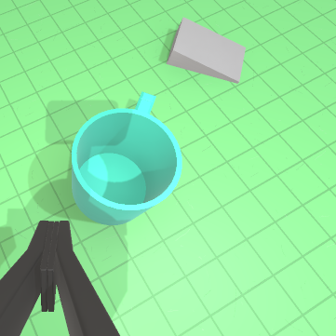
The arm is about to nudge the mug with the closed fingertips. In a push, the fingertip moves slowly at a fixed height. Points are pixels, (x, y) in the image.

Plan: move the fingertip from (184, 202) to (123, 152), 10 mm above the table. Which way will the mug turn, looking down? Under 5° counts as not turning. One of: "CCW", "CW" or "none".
CCW
